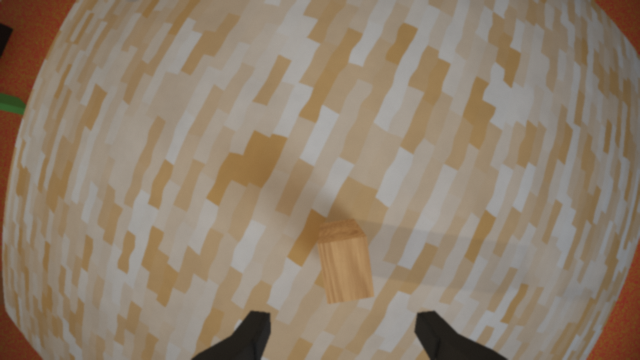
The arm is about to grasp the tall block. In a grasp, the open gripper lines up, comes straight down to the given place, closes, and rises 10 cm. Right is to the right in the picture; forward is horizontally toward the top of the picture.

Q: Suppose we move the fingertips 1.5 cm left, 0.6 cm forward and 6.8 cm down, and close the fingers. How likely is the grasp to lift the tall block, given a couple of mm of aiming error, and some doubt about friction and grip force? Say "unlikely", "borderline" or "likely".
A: borderline

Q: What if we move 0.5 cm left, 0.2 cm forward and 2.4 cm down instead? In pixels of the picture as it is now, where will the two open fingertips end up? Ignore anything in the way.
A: (270, 299) and (395, 300)

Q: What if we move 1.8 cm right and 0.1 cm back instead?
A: (307, 325) and (447, 319)

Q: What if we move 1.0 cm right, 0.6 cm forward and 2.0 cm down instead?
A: (296, 296) and (423, 294)

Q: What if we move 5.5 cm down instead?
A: (286, 283) and (391, 284)

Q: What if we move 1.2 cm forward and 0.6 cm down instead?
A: (271, 295) and (414, 295)

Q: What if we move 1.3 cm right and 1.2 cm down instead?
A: (300, 312) and (431, 309)

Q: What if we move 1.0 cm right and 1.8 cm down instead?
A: (295, 307) and (423, 305)

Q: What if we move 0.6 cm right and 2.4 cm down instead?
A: (289, 302) and (413, 302)
